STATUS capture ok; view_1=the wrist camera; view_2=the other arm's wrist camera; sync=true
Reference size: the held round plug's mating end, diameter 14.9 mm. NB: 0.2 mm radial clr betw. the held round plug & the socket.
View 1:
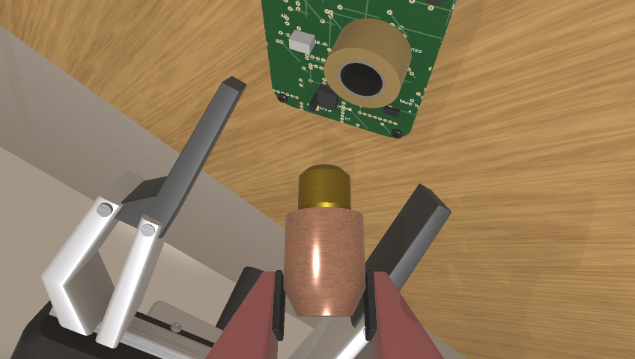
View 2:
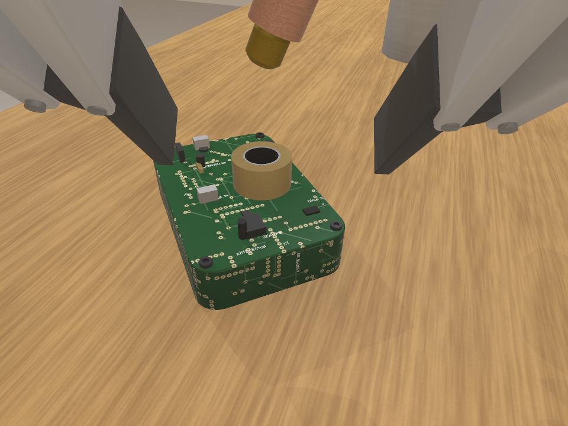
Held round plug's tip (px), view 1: [324, 170]
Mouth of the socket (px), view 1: [361, 80]
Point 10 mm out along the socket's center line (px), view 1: [351, 101]
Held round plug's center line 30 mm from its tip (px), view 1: [324, 276]
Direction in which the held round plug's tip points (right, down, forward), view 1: [0.00, -0.94, 0.35]
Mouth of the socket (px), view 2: [261, 155]
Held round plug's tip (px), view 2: [261, 62]
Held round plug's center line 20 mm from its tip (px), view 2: [281, 11]
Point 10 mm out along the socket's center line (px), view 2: [261, 135]
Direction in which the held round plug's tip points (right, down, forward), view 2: [-0.41, 0.72, 0.57]
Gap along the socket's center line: 40.0 mm
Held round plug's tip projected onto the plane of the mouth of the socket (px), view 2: [262, 152]
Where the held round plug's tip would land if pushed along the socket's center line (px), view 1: [366, 75]
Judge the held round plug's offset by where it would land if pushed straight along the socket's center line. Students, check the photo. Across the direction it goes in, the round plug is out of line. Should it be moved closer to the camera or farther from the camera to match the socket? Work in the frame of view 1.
Farther
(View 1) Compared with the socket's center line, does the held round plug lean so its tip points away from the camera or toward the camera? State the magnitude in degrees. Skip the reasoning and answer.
Toward, 5.8°
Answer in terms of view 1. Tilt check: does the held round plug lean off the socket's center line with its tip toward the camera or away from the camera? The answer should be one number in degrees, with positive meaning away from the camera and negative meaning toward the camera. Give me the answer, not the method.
-5.8
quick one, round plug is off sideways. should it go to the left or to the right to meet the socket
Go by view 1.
to the left
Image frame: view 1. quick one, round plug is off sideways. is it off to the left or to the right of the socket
to the right
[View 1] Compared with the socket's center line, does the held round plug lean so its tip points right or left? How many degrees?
Left, 22.0°
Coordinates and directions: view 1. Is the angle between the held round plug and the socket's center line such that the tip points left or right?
Left
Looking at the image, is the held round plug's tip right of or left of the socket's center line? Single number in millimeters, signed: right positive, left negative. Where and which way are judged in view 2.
0.4
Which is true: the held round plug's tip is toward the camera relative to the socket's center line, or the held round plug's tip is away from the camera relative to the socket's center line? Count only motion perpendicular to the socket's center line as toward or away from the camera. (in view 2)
Away
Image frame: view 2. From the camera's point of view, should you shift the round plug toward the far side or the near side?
The near side
